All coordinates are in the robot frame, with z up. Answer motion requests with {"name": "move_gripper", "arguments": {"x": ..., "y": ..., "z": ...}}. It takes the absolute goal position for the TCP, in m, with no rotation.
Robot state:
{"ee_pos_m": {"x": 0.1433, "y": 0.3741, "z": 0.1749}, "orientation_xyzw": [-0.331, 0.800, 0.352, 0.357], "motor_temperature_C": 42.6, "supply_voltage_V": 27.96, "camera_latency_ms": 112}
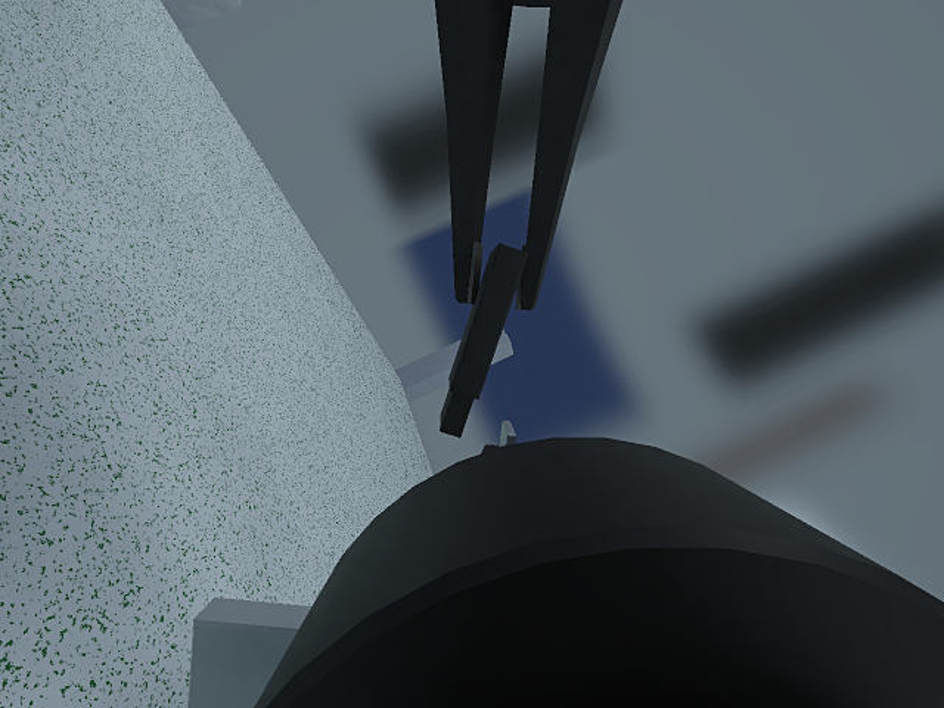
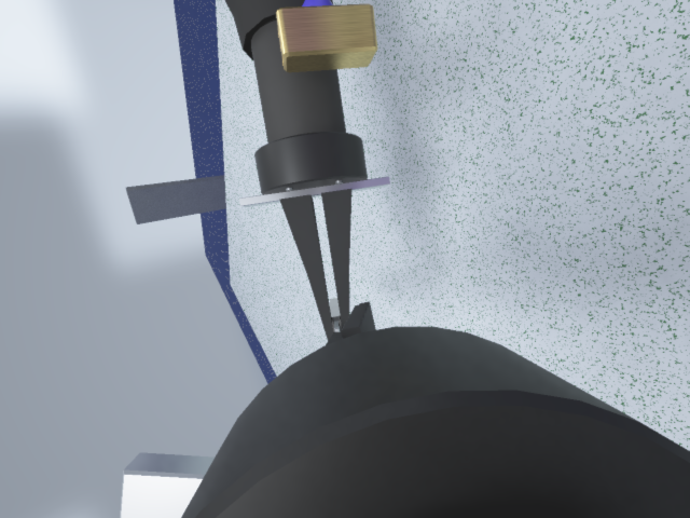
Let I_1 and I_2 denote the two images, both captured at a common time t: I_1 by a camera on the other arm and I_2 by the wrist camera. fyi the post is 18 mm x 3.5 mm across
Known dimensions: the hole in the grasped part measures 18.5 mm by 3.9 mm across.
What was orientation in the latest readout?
[-0.331, 0.800, 0.352, 0.357]
